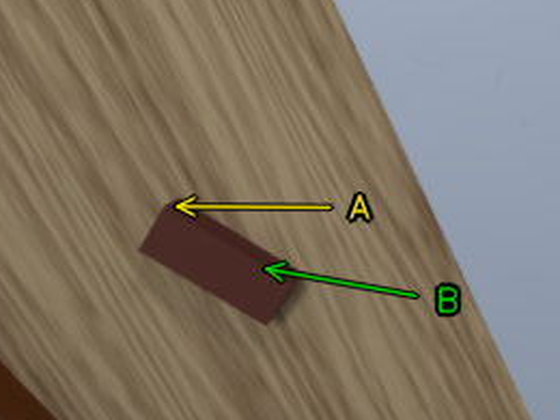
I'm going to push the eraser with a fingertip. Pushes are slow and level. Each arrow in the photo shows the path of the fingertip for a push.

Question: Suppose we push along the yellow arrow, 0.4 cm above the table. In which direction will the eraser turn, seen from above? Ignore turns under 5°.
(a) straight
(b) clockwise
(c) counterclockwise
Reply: c
